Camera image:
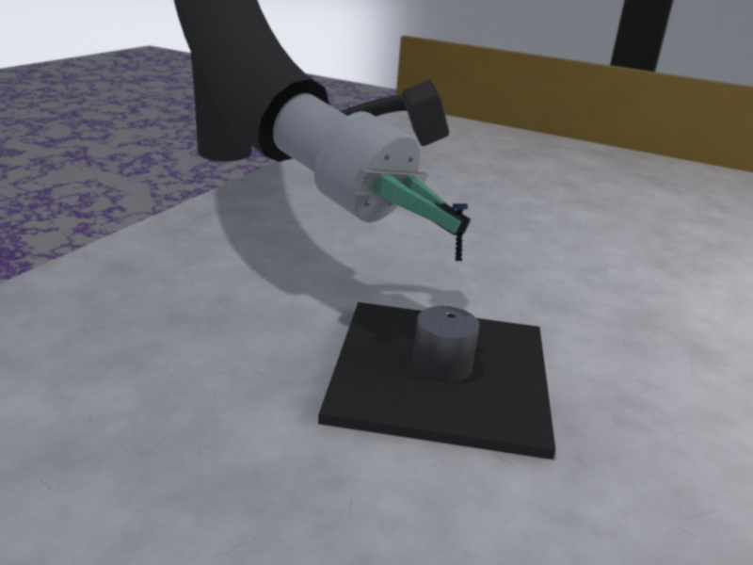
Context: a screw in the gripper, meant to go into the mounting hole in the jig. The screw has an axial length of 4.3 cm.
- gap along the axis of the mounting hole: 47.1 mm
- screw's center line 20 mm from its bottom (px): [459, 234]
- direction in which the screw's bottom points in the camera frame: [-0.01, 0.99, 0.13]

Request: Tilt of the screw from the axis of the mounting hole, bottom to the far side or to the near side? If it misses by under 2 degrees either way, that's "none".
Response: near side
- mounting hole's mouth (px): [451, 315]
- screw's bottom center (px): [458, 260]
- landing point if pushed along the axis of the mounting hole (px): [450, 314]
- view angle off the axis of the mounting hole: 60 degrees
